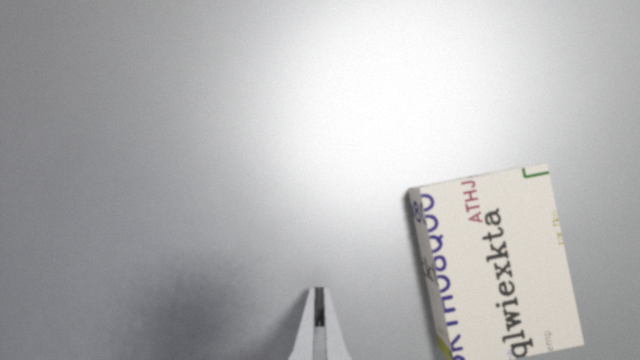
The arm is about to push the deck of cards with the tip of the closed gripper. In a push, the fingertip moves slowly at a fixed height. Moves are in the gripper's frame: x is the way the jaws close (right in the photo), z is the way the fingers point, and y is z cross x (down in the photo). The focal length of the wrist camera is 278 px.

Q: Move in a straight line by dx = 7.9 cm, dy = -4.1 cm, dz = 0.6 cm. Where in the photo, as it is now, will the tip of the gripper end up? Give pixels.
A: [466, 217]

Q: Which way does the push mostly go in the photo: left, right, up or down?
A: right

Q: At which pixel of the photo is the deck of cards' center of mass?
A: [490, 261]

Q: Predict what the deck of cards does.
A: It slides, and turns clockwise by about 25° (seen from above).
